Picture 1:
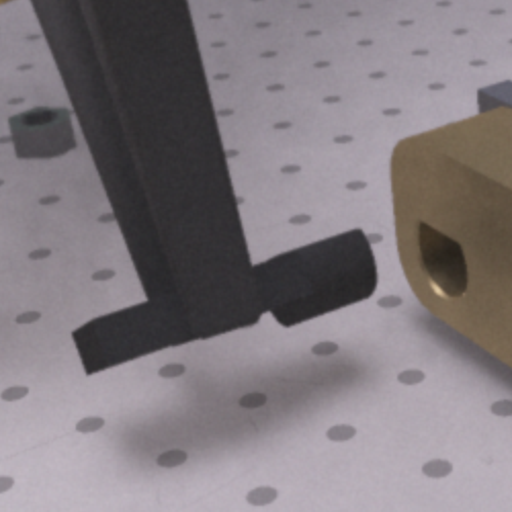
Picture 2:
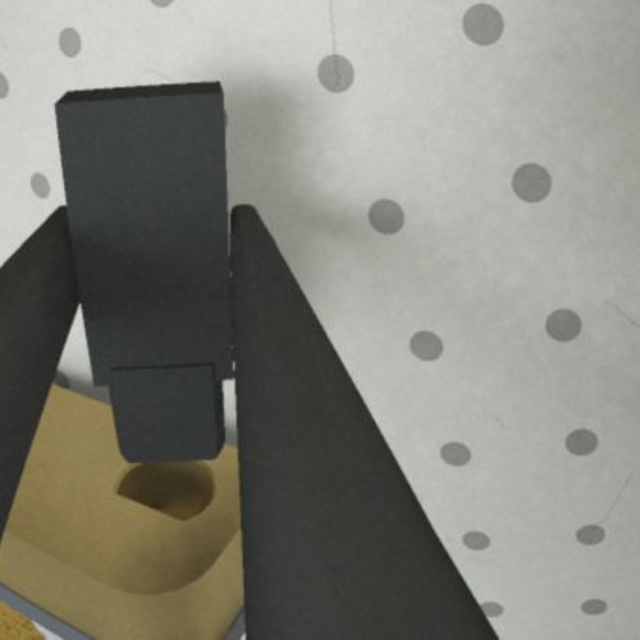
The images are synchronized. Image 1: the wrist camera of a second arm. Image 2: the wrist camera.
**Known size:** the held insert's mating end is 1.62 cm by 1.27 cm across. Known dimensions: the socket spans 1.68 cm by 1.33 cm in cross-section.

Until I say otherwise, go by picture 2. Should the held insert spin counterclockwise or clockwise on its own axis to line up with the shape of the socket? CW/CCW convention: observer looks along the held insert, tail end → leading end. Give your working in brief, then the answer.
Across its leading end, its midline runs from [121, 444] to [222, 439]
Matched to the socket, that would run from [131, 426] to [216, 458]
So it's rolled about 32° counterclockwise
=> clockwise
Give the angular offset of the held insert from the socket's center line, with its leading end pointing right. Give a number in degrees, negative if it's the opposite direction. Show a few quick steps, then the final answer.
Leading end at [171, 442]
50 mm back along its center line: [141, 110]
If it were straight, that would be at [131, 109]
The difference has a component of 9.7 px right
At about 8.51 px/mm, that's 9.7 / 8.51 = 1.1 mm
Its tail end leans asin(1.1 / 50) = 1° that way, so its leading end points left
=> -1
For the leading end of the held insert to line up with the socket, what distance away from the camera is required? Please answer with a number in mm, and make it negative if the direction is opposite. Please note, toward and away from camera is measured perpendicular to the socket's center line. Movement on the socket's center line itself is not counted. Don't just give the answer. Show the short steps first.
Picture 2: leading end at [171, 442], socket at [165, 486]
Picture 1: leading end at [356, 256], socket at [440, 256]
Let g be the gap along the axis, d the offset away from picture 2's camera, and s the offset to the right in picture 2
s ≈ 2.2 mm
In picture 2 it looks 6.6 mm out along the axis: 0.71 g + 0.7 d - 0.01 s = 6.6
In picture 1 it looks -5.5 mm across the axis (down is positive): 0.99 d + 0.12 s = -5.5
Solving: g = 15.1 mm, d = -5.8 mm
=> +5.8
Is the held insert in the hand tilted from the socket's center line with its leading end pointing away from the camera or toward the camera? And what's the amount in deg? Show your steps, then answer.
If it were straight, the held insert would be seen about 49° from end-on
It's seen about 48° from end-on
Its tail end leans 49 - 48 = 1° toward the camera, so its leading end points away from the camera
=> 1° away
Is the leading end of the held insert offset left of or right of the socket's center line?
right
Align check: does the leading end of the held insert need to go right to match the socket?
no
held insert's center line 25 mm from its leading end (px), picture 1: [234, 298]
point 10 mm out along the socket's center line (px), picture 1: [396, 273]
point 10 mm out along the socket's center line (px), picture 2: [158, 444]
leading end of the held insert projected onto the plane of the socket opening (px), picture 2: [181, 508]
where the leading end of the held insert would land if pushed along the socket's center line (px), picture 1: [423, 232]
